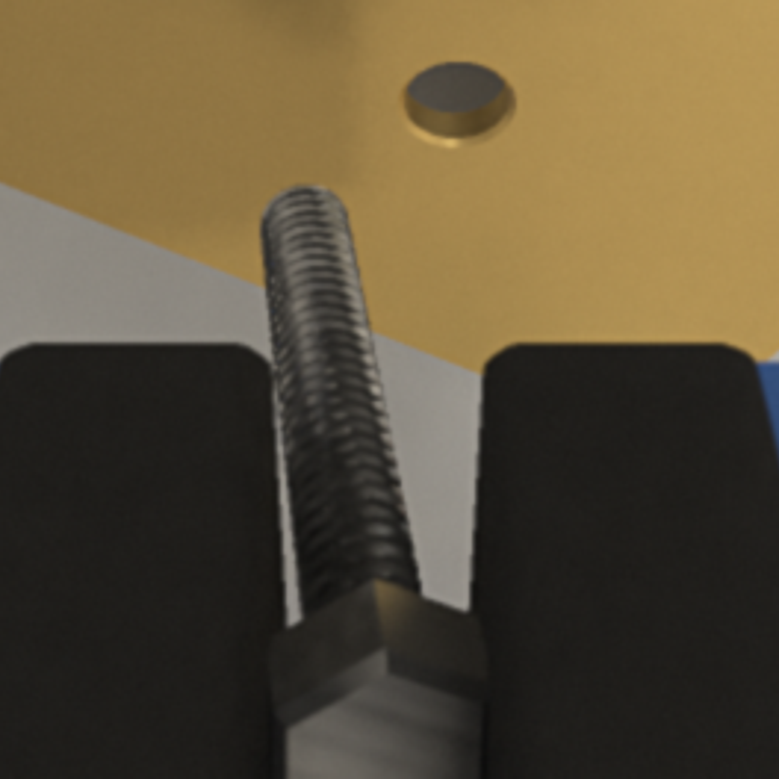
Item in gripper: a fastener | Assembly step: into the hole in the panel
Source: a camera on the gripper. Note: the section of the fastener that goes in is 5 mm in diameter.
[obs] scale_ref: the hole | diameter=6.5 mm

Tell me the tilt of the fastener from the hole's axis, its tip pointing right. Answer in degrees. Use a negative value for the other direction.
-8
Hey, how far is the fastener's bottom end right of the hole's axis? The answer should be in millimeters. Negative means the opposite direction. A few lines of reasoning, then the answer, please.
Tip at (303, 219), hole at (456, 105)
Gap along the axis ≈ 9.3 mm
Pushed straight in, it lands at (310, 95)
Its miss has a component of 146.7 px left
Scale that way ≈ 16.48 px/mm
Offset = 146.7 / 16.48 = 8.9 mm
Final answer: -8.9
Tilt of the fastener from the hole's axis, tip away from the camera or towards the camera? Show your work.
If it were straight, the fastener would be seen about 50° from end-on
It's seen about 36° from end-on
Its rear end leans 50 - 36 = 14° towards the camera, so its tip points away from the camera
Final answer: away
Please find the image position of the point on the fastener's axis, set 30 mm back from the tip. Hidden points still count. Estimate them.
(381, 736)
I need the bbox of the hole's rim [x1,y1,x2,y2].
[403, 66, 510, 142]
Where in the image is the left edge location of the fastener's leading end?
(259, 224)
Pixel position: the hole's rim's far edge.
(455, 143)
